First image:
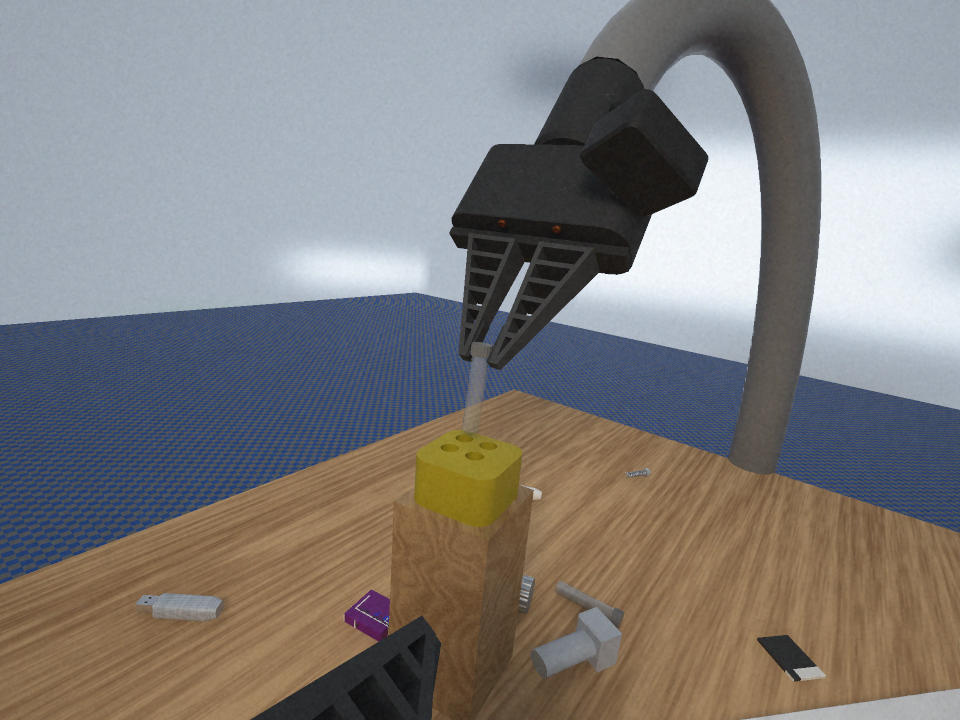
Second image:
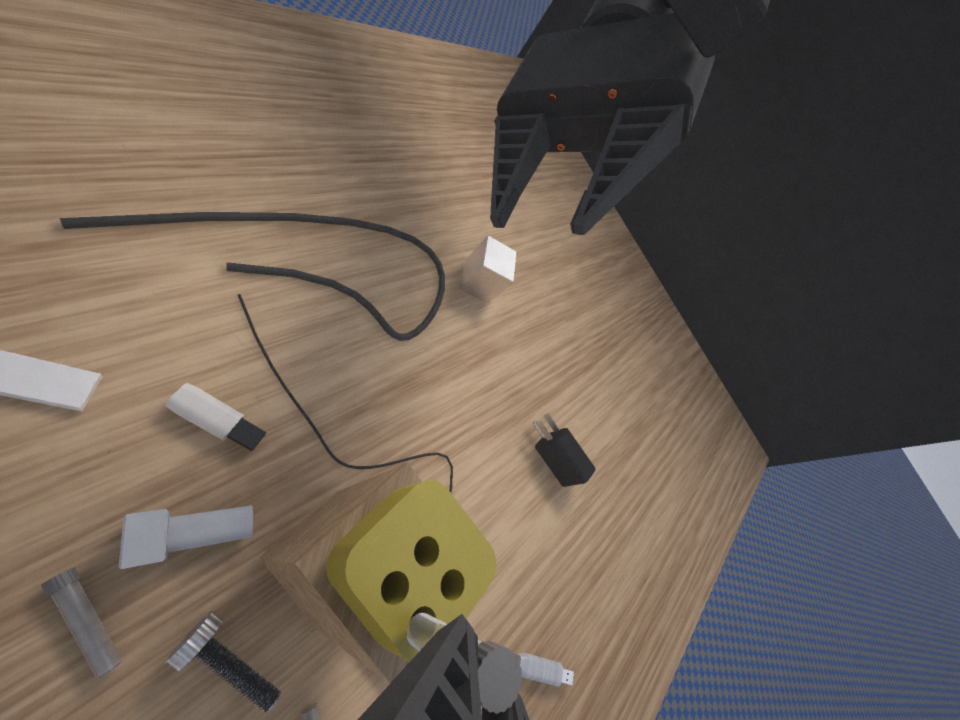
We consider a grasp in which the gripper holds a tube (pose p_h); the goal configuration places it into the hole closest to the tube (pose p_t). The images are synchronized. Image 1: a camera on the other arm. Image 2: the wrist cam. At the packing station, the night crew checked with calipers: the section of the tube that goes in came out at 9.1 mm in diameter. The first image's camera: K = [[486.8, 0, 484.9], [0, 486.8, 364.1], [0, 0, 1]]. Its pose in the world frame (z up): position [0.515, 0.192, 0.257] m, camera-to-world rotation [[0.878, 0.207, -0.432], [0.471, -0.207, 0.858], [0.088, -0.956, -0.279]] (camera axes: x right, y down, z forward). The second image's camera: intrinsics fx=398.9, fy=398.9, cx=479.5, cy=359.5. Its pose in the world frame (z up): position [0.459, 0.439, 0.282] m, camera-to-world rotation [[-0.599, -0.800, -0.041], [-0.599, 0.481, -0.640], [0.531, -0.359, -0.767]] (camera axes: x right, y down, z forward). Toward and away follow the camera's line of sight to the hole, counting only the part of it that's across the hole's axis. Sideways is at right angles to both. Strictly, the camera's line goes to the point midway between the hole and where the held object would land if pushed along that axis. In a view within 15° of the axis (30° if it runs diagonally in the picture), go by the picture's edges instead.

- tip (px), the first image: (470, 430)
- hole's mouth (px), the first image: (464, 438)
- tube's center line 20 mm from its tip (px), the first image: (475, 395)
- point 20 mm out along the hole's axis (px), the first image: (467, 404)
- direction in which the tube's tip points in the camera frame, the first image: [-0.14, 0.97, 0.22]
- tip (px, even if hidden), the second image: (419, 629)
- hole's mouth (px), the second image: (423, 623)
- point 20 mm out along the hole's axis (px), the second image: (452, 633)
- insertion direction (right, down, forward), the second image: [-0.53, 0.36, 0.77]
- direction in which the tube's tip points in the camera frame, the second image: [-0.47, 0.33, 0.82]
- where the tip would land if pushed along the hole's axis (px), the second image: (413, 627)
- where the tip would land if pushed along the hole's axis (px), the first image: (469, 437)
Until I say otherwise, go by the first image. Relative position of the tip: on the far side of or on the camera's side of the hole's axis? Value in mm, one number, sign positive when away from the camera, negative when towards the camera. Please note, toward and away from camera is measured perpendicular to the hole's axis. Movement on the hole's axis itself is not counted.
1.7
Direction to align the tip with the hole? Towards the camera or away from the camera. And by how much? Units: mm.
1.7 mm towards
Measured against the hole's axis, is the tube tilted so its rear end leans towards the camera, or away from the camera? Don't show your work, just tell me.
away
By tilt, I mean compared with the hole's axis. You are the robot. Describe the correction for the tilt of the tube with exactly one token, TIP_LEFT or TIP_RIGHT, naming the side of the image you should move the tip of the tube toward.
TIP_RIGHT
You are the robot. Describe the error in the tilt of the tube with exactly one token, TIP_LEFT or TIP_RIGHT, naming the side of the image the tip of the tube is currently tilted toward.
TIP_LEFT
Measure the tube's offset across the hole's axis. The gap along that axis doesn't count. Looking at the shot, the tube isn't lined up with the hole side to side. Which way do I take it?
Left
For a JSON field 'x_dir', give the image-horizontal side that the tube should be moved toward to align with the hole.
left
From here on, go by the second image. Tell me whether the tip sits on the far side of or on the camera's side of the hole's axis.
camera's side
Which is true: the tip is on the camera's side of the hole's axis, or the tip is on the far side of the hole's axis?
camera's side
